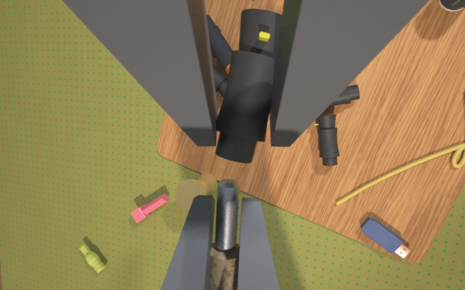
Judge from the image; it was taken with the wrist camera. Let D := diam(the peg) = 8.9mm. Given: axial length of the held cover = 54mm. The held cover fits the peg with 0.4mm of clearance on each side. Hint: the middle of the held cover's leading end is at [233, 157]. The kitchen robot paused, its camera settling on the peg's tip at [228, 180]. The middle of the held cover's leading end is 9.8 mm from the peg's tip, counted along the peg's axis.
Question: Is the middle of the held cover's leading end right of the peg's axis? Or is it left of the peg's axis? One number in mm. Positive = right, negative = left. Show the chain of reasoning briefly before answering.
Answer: Leading end at [233, 157], peg at [228, 180]
Gap along the axis ≈ 9.8 mm
Pushed straight on, it lands at [232, 181]
Its miss has a component of 3.4 px right
Scale that way ≈ 2.47 px/mm
Offset = 3.4 / 2.47 = 1.4 mm
Answer: 1.4
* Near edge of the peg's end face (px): [228, 182]
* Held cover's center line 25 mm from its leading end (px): [248, 95]
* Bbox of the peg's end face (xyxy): [221, 178, 235, 182]
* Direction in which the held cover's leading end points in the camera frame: [-0.24, 0.96, 0.15]
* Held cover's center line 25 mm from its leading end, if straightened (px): [236, 94]
